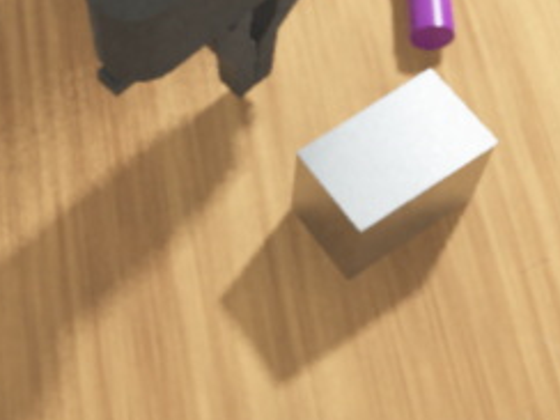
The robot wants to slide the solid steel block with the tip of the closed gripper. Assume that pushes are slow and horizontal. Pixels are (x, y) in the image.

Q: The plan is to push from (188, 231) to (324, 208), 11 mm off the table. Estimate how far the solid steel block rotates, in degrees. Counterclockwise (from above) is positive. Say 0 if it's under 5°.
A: 0
